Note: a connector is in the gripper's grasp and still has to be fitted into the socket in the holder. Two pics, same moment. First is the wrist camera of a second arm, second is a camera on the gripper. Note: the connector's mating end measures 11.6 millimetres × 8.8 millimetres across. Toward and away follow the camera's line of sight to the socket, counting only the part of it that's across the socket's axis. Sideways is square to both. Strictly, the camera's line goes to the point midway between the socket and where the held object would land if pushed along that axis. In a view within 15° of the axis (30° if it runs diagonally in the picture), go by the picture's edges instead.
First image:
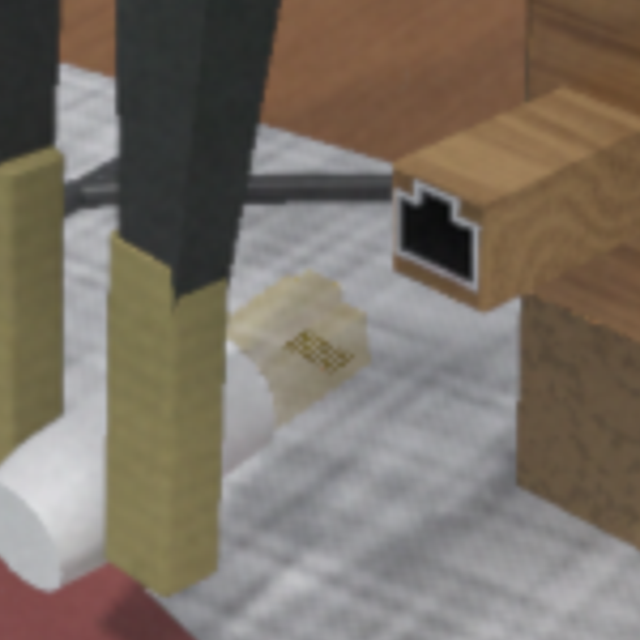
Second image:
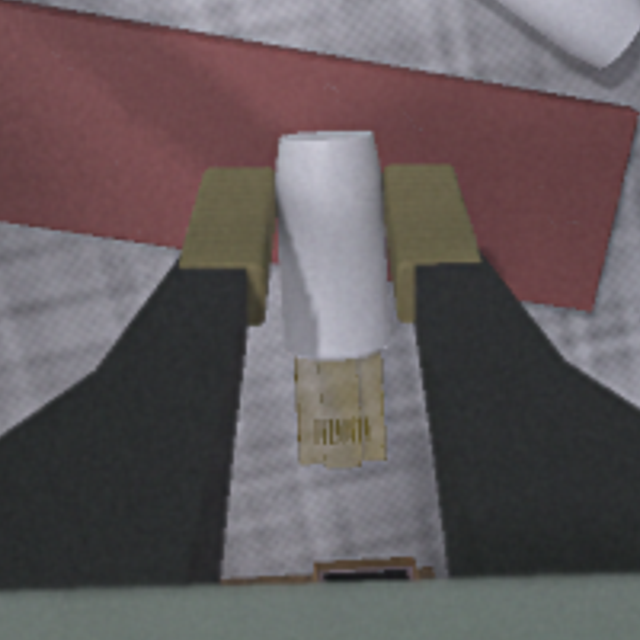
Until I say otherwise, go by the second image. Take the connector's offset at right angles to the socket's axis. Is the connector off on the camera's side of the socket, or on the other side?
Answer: the other side

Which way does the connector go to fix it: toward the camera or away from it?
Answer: Toward the camera, 0.9 mm.

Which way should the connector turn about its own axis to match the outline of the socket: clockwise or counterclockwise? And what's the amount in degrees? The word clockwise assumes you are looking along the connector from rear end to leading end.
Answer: counterclockwise, 2 deg

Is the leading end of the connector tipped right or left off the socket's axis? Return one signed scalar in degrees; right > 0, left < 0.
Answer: 2

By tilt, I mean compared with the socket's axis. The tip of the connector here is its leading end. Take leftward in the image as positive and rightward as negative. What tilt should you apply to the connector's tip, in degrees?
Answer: 2°

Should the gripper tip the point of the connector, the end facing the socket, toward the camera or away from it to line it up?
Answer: Away from it
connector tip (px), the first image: [331, 317]
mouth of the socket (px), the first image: [436, 239]
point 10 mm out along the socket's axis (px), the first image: [373, 269]
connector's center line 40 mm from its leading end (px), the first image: [47, 515]
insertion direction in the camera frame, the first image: [0.69, -0.28, 0.67]
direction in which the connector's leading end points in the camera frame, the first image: [0.66, -0.42, 0.62]
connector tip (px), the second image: [342, 455]
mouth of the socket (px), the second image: [367, 585]
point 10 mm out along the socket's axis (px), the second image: [366, 520]
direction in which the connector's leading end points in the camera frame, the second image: [0.05, 0.99, 0.09]
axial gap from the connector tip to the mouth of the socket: 1.94 cm
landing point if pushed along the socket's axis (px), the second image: [345, 582]
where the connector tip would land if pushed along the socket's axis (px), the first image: [454, 256]

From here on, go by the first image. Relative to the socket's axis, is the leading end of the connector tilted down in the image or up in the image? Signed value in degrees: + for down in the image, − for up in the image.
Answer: -8

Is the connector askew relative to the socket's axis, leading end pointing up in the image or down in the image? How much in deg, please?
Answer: up, 8 deg
